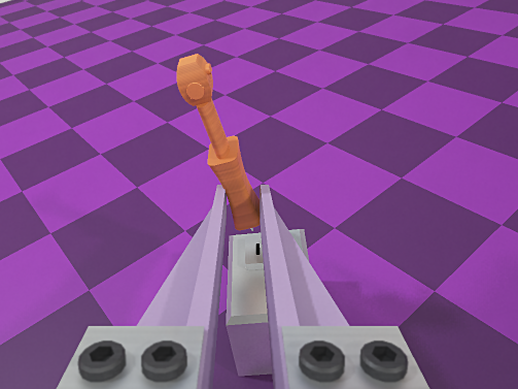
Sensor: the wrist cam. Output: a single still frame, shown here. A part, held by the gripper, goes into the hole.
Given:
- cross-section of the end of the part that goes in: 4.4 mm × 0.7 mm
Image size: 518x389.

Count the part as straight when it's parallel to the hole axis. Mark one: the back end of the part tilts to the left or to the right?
left
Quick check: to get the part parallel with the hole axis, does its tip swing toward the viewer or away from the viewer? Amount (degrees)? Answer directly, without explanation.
away, 1.0°
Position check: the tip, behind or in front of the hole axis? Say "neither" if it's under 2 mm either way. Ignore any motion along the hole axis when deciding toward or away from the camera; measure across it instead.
behind
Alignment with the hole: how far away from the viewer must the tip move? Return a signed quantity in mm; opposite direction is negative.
-3.6
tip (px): (252, 226)
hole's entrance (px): (257, 249)
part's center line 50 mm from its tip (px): (199, 90)
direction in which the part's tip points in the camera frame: [0.29, 0.78, 0.56]
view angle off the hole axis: 44.1°
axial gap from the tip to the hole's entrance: 6.8 mm
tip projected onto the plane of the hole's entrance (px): (255, 241)
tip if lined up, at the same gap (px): (255, 234)
